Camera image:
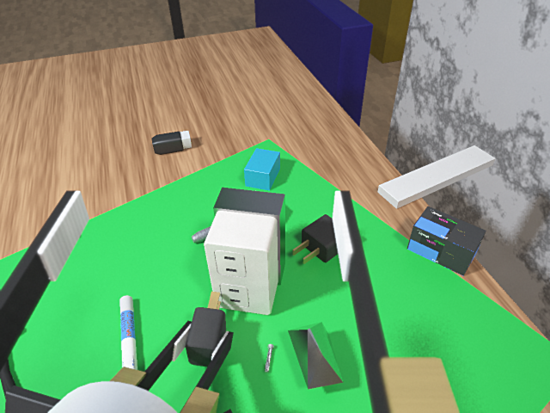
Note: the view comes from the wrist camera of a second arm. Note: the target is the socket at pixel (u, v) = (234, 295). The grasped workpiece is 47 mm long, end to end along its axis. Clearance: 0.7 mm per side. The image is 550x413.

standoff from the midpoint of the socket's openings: 2 mm
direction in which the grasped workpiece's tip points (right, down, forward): [0.11, -0.73, 0.67]
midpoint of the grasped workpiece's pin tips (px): [216, 296]
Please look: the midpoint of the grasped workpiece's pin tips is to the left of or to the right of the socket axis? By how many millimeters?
left, 13 mm
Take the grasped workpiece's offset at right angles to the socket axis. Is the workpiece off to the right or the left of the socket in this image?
The left
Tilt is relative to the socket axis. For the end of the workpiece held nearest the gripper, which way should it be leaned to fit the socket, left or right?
left
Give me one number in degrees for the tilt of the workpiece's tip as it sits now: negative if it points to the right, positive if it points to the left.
+5°
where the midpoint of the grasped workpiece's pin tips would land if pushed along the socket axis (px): [217, 294]
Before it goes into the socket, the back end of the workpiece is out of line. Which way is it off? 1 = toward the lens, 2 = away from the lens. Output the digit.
2
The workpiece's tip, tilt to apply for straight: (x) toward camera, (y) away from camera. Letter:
y
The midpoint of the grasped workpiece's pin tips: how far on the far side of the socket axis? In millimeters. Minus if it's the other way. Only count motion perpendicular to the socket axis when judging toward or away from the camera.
5
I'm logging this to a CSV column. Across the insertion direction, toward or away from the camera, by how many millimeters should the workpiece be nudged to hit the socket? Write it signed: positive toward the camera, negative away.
5
